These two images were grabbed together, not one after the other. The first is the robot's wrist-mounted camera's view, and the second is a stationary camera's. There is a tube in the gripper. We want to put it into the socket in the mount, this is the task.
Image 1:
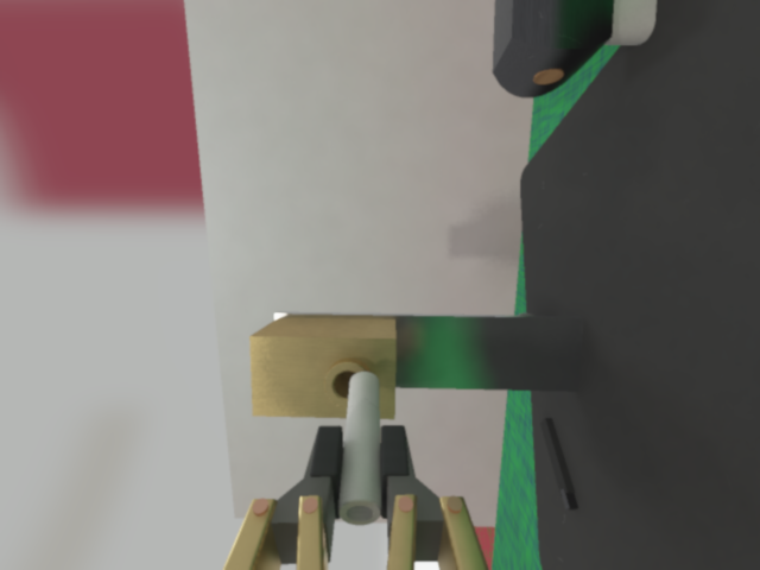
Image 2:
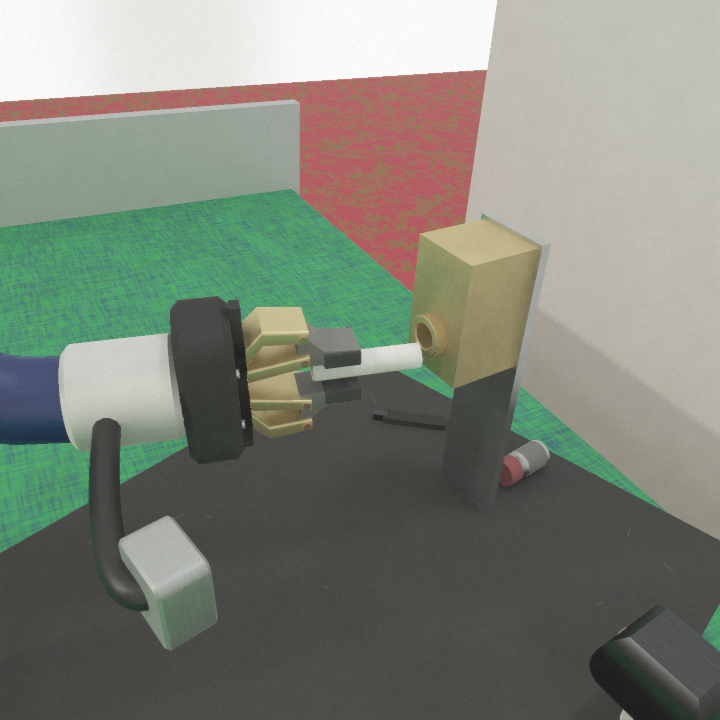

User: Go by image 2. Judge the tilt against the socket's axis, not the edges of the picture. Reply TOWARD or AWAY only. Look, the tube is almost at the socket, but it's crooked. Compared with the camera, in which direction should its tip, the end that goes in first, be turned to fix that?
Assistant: AWAY

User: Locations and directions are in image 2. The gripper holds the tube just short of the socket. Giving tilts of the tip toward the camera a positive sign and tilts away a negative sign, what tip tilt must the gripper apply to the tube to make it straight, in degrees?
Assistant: -17°

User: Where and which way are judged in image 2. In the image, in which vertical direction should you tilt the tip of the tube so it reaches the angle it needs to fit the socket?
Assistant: Up

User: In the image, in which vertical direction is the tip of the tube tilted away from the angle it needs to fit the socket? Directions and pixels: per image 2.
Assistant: Down

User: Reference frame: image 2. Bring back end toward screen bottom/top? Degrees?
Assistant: Toward screen bottom, 10°

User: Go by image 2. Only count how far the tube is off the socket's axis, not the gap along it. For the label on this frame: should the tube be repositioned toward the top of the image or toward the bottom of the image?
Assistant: Top

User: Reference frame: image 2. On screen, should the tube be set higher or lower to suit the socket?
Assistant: higher

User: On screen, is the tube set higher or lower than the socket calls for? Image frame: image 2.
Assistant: lower

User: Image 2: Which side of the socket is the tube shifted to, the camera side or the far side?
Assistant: The far side, 3 mm.

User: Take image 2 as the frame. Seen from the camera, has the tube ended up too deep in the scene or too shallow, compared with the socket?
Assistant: Too deep
